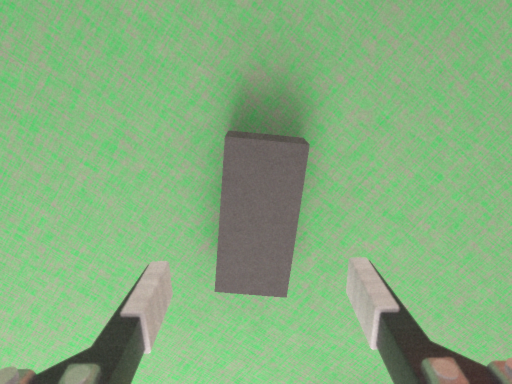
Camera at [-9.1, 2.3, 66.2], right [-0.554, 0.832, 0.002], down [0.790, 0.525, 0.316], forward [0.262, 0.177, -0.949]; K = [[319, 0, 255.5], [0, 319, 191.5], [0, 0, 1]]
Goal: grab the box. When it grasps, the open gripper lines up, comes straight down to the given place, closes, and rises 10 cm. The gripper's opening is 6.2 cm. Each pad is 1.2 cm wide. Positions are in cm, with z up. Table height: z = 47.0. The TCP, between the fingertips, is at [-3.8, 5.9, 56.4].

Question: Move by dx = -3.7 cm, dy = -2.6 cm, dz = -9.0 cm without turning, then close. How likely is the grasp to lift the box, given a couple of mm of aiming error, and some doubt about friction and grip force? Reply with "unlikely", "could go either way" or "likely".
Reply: unlikely

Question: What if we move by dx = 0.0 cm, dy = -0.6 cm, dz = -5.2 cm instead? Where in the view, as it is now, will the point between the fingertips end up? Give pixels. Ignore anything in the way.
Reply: [247, 212]

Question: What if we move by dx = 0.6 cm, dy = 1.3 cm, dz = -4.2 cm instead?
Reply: [273, 249]

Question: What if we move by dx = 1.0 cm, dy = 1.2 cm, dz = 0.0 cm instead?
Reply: [271, 311]
